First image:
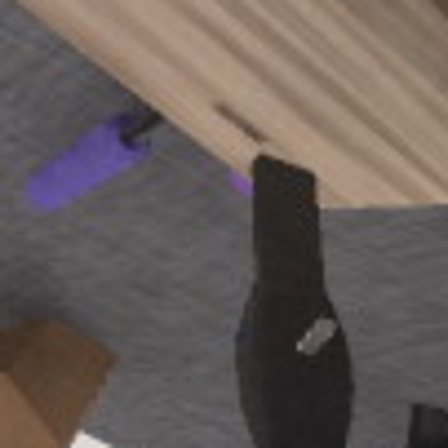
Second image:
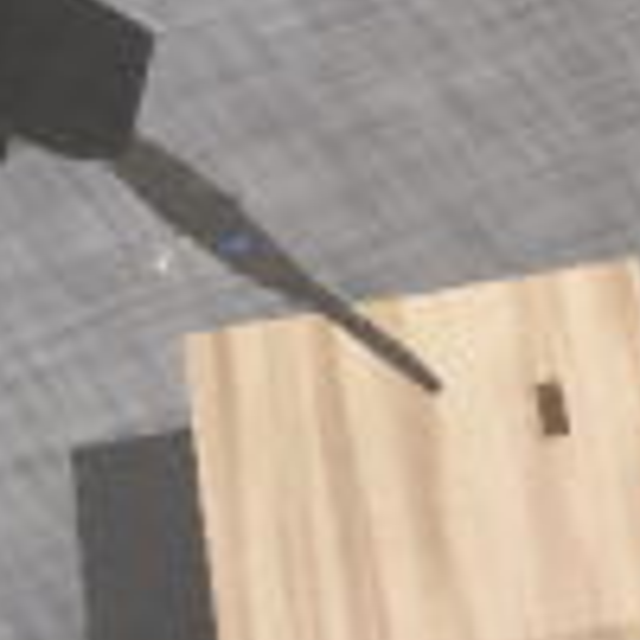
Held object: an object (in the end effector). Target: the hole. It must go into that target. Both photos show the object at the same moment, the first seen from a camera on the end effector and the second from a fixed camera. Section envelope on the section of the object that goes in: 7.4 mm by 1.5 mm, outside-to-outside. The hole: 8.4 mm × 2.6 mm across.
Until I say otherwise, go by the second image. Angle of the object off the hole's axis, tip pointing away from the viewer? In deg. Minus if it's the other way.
+2
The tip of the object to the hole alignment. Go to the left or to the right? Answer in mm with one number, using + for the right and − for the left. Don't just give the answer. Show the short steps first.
Tip at (424,376), hole at (550,408)
Gap along the axis ≈ 6.2 mm
Pushed straight in, it lands at (437,427)
Its miss has a component of 115.1 px to the left
Scale that way ≈ 10.76 px/mm
Offset = 115.1 / 10.76 = 10.7 mm
Answer: +10.7
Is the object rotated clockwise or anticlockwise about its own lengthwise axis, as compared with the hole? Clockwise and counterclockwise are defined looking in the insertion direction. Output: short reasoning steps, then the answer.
Across its tip, its midline runs from (419,382) to (430,370)
Matched to the hole, that would run from (418,381) to (431,372)
So it's rolled about 23° anticlockwise
Answer: Anticlockwise
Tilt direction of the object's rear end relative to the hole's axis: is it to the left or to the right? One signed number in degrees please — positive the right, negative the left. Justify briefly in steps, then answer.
Tip at (424,376)
30 mm back along its center line: (190,202)
If it were straight, that would be at (362,118)
The difference has a component of 187.9 px to the left
At about 11.54 px/mm, that's 187.9 / 11.54 = 16.3 mm
Its rear end leans asin(16.3 / 30) = 33° that way, so its tip points to the right
Answer: -33
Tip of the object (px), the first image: (283,166)
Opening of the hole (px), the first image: (240,124)
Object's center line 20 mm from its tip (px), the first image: (290,298)
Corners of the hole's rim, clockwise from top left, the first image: (209,106), (223,104), (270,141), (256,142)
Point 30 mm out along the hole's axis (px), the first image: (141,348)
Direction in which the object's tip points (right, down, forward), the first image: [-0.02, -0.55, 0.84]
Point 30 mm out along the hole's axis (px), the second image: (495,156)
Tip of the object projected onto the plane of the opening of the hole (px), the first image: (302,119)
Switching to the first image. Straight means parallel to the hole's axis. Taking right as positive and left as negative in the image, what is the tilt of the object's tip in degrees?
-16°
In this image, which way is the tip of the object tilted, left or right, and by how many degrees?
Left, 16 degrees
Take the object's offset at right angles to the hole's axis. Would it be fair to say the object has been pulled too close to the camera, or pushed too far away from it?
pulled
